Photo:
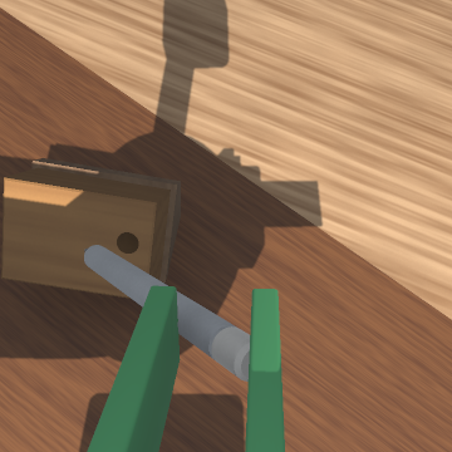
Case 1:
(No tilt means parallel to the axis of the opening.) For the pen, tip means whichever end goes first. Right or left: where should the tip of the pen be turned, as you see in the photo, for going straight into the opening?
right
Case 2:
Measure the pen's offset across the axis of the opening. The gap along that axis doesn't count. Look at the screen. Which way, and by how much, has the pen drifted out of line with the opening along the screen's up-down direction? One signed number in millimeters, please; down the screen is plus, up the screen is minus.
-4.2 mm
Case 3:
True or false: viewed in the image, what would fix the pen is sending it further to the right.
True
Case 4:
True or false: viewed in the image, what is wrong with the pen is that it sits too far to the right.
False
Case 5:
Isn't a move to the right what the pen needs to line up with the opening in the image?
Yes
